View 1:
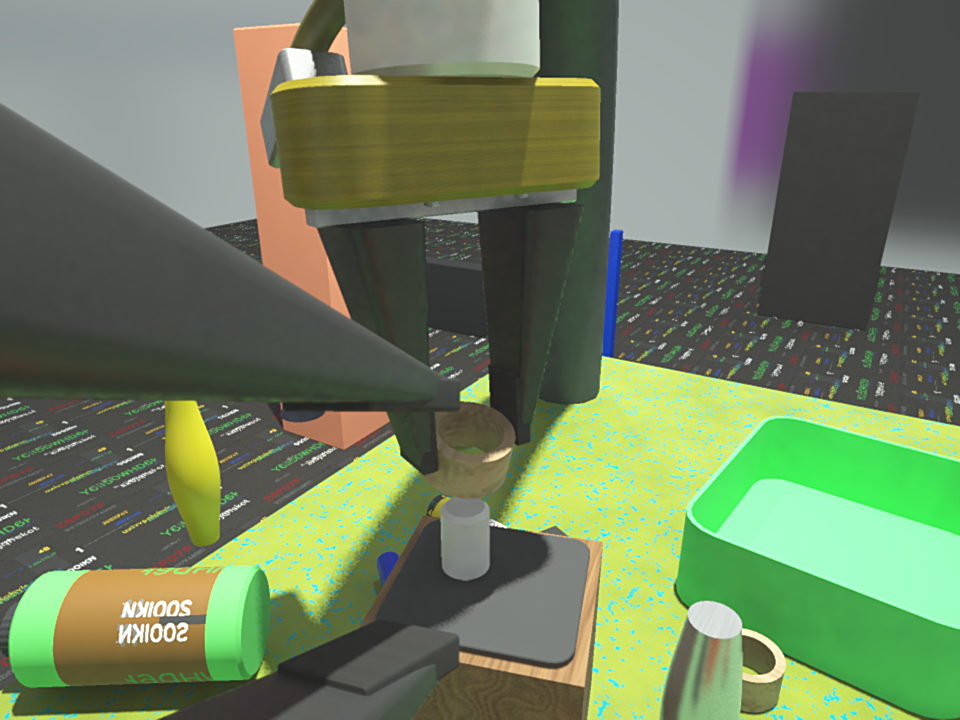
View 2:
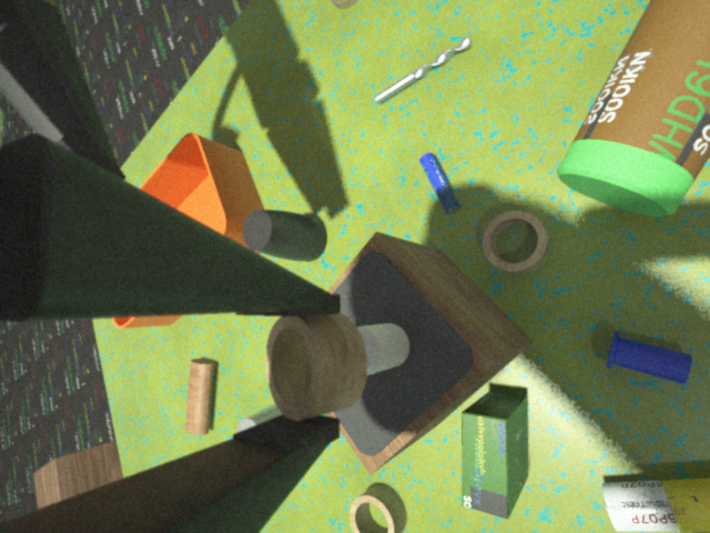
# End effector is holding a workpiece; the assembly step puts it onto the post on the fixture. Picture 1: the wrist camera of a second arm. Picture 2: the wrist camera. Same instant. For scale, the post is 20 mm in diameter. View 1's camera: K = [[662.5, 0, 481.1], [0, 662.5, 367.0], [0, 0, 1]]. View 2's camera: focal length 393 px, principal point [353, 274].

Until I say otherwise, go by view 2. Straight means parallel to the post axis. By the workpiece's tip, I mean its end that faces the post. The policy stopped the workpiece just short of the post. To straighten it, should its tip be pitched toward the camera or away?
Its tip should be pitched away from the camera.
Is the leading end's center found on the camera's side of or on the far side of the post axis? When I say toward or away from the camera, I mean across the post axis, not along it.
camera's side
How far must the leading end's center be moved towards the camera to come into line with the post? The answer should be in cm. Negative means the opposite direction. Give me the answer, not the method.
-0.20
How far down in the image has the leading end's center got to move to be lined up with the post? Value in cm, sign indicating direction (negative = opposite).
-0.12
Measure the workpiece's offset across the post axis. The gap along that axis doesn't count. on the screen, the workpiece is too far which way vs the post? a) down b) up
a
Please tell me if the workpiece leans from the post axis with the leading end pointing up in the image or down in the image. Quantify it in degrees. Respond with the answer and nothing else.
down, 3 degrees
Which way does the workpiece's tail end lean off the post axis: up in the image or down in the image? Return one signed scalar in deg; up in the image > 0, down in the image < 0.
3
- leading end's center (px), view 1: [463, 466]
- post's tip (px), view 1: [465, 505]
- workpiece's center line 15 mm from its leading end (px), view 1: [468, 438]
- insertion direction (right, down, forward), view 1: [0.00, 0.93, 0.38]
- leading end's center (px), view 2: [336, 359]
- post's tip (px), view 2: [356, 352]
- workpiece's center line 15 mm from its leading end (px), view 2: [301, 364]
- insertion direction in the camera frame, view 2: [0.55, 0.05, 0.83]
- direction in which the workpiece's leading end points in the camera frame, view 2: [0.76, 0.03, 0.64]
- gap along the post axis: 1.70 cm
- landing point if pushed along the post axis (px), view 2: [360, 354]
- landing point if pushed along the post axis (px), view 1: [463, 502]
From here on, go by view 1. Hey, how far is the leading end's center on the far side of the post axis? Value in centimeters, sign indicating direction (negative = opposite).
0.22
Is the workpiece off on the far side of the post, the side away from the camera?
Yes
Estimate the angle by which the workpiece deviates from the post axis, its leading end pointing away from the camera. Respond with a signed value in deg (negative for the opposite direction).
14
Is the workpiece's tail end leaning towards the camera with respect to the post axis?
yes
